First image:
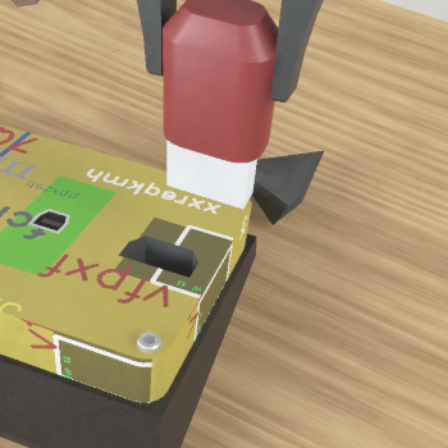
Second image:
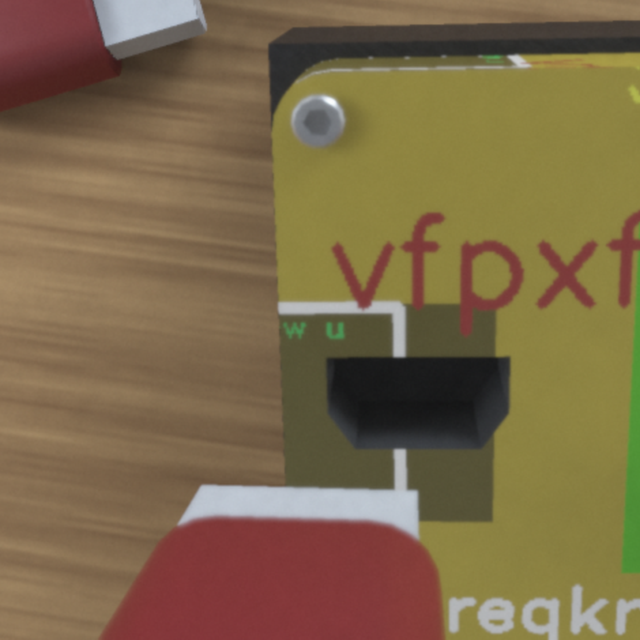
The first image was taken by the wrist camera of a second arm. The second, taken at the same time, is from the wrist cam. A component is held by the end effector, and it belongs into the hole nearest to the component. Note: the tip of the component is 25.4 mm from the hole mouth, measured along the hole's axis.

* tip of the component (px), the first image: (213, 184)
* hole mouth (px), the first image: (161, 254)
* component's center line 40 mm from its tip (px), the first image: (222, 48)
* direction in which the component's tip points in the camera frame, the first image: [-0.06, 0.61, 0.79]
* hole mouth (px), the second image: (418, 403)
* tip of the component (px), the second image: (308, 543)
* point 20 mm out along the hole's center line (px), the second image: (421, 476)
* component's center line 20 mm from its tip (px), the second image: (287, 627)
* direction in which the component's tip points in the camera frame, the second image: [0.06, -0.12, 0.99]
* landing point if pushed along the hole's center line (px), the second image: (324, 441)
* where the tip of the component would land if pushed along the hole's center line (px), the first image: (204, 256)
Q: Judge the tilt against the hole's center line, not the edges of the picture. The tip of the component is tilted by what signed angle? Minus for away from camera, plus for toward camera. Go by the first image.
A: -9°
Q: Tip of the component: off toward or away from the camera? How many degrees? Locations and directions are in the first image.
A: Away, 9°
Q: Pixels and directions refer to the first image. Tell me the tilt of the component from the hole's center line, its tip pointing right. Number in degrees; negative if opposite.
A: +2
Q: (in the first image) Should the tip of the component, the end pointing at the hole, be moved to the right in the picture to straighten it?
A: No
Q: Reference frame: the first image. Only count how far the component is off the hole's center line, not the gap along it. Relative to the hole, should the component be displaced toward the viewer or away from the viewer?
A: Toward the viewer
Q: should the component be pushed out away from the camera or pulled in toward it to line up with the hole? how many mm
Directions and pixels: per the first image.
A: pulled in toward the camera, 1 mm
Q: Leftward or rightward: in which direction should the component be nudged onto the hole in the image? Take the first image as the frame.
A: Leftward
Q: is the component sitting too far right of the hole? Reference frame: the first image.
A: yes
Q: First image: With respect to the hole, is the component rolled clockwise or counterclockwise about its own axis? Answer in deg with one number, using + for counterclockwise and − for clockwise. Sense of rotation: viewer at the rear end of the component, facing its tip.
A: -1
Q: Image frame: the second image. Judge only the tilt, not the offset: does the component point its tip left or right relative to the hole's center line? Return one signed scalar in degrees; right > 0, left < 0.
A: +1
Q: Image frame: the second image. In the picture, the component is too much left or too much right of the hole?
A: Too much left
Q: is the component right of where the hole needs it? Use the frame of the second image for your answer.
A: no
